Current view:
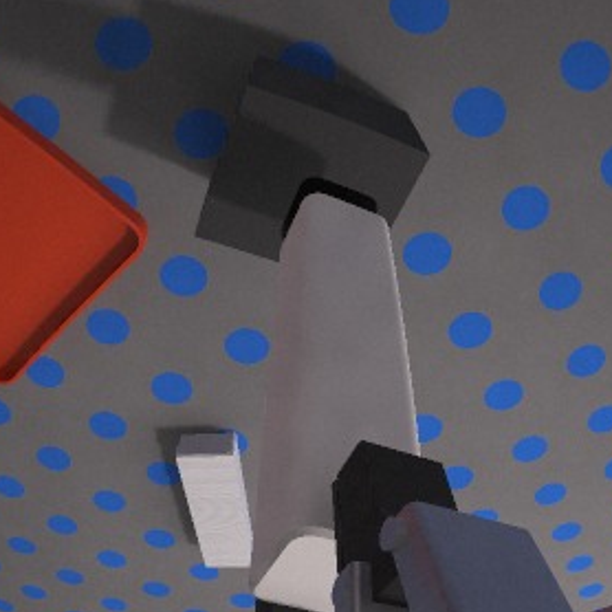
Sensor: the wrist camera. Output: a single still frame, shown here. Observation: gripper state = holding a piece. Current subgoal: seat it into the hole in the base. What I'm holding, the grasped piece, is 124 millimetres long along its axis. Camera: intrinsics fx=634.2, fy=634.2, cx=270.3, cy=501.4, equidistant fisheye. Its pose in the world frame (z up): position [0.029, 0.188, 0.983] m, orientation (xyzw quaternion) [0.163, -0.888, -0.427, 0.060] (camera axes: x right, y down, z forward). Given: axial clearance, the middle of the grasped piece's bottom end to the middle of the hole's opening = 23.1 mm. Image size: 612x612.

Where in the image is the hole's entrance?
(328, 220)
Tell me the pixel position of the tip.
(333, 238)
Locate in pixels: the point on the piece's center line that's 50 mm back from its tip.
(335, 332)
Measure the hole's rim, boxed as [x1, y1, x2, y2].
[276, 172, 383, 265]
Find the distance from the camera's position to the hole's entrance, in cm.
23.4 cm
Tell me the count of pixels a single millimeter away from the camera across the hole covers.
2.5
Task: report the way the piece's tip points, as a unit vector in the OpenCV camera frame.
[0.06, -0.81, 0.59]
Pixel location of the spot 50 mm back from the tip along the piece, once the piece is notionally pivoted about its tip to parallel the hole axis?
(341, 324)
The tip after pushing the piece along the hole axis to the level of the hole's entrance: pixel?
(330, 209)
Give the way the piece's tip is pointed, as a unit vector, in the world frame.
[-0.01, -0.06, -1.00]
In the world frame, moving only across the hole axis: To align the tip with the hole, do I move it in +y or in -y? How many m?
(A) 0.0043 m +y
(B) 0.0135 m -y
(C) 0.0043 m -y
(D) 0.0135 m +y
A
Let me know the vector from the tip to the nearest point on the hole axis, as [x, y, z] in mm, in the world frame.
[-1.3, 4.3, 0.0]
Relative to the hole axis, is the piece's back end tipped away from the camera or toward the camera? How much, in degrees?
Away, 2.8 degrees
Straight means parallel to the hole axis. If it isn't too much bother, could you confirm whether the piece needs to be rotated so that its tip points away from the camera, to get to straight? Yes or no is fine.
Yes
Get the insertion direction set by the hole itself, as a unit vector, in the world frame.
[0.00, 0.00, -1.00]
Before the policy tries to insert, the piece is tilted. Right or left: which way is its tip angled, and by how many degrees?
Right, 2.2 degrees
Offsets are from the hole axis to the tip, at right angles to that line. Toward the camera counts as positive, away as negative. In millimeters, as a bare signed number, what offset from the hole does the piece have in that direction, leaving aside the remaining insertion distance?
4.4
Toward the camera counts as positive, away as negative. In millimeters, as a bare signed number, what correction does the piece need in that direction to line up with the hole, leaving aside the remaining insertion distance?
-4.4
